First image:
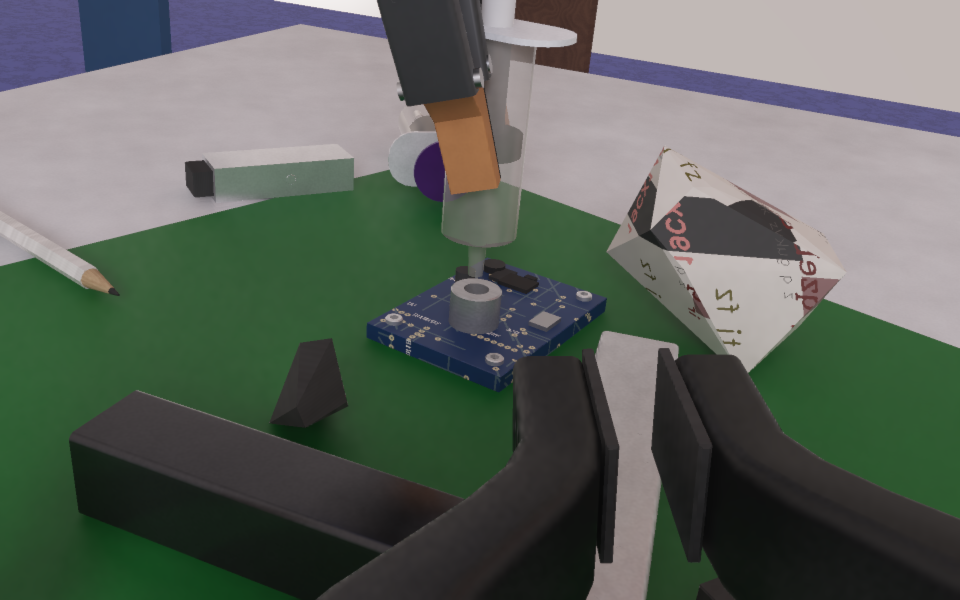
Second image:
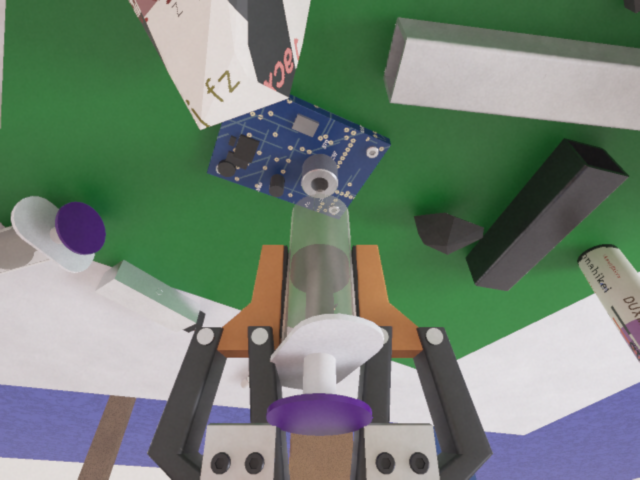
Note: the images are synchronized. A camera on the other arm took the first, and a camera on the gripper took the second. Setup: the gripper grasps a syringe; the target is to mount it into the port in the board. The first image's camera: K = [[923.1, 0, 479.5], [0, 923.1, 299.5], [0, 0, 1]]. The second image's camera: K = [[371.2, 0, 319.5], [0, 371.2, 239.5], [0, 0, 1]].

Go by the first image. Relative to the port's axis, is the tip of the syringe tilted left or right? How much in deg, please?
0°
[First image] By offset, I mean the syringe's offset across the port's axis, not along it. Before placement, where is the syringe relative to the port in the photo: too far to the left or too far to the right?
It's too far to the left.
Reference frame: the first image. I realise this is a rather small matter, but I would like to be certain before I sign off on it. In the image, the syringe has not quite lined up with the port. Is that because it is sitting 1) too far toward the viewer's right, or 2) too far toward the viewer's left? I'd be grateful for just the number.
2
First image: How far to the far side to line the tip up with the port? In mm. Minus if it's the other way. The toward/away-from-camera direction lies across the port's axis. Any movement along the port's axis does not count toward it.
0.2
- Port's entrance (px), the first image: (476, 288)
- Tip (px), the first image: (475, 274)
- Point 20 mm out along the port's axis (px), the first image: (482, 223)
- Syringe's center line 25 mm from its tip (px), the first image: (482, 190)
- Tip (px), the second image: (320, 193)
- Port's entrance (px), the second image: (319, 184)
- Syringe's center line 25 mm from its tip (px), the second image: (320, 239)
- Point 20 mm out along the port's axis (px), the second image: (319, 219)
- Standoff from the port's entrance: 4.6 mm
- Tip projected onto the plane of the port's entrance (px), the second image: (320, 186)
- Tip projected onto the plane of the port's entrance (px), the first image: (473, 288)
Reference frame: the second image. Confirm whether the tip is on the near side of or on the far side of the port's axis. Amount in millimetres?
0.7 mm to the far side
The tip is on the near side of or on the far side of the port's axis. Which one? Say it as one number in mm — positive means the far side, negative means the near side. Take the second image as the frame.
0.7
